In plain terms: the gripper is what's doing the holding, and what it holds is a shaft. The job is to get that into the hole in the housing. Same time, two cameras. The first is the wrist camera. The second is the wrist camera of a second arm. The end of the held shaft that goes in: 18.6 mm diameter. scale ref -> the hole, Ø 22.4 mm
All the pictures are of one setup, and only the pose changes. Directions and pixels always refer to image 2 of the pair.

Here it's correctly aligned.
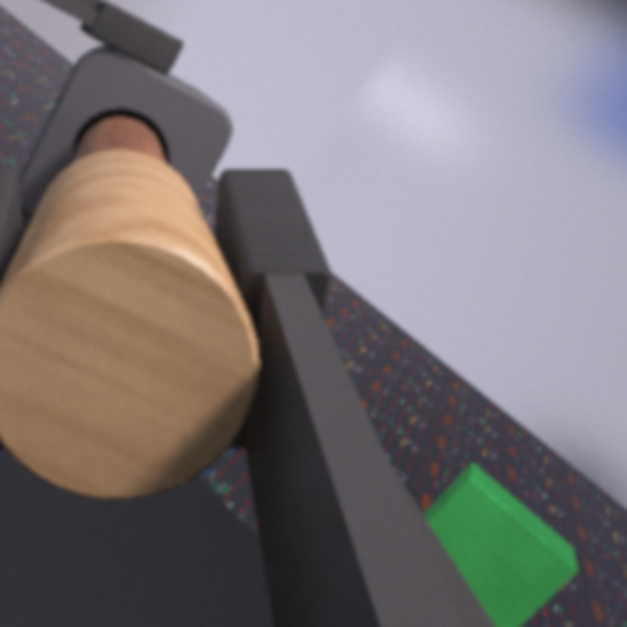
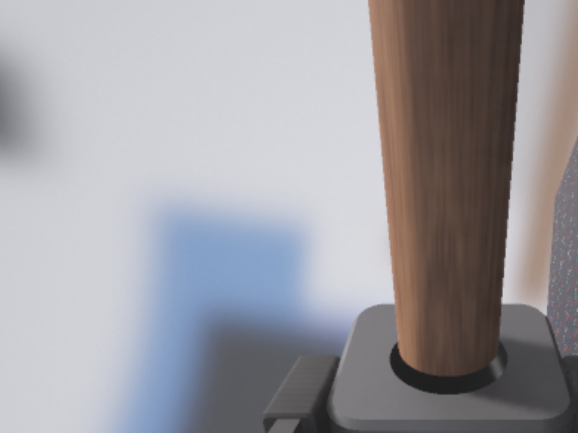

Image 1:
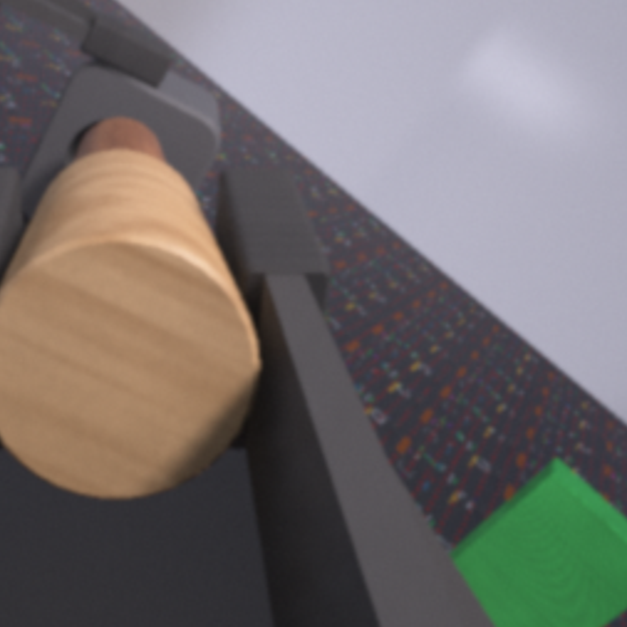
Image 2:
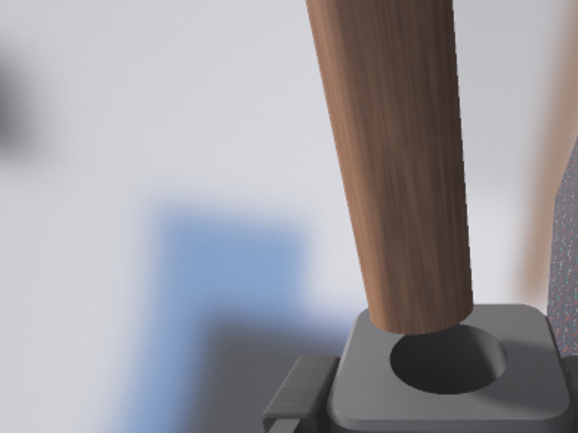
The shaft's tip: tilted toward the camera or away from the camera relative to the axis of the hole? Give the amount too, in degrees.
5 degrees toward
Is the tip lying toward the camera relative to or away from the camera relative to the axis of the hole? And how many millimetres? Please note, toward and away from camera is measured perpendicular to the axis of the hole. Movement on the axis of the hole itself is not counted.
1 mm away
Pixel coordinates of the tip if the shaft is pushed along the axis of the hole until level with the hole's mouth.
[424, 351]
